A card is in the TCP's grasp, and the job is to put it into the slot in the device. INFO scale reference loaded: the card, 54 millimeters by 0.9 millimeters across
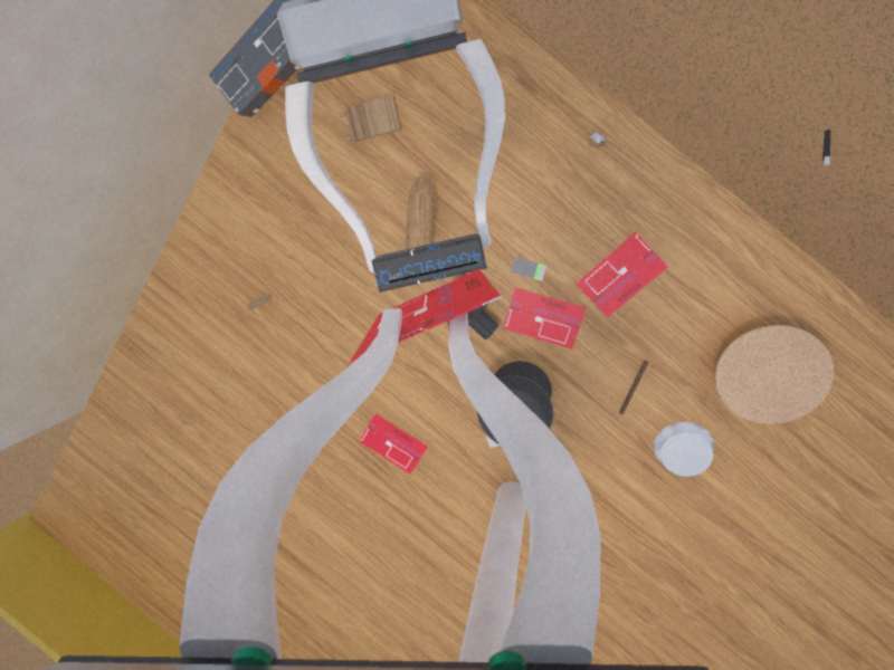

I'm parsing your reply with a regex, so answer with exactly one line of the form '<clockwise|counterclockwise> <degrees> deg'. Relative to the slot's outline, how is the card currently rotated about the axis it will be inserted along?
counterclockwise 12 deg
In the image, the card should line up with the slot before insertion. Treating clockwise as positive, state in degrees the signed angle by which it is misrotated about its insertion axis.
-12°
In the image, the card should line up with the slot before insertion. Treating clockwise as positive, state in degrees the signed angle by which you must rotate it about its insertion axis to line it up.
+12°
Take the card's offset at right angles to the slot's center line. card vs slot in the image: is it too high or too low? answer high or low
low
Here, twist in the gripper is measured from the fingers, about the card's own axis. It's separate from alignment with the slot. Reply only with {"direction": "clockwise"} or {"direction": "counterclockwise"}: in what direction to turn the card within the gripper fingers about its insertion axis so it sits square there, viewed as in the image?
{"direction": "clockwise"}
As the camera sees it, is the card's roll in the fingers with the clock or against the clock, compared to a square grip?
against the clock
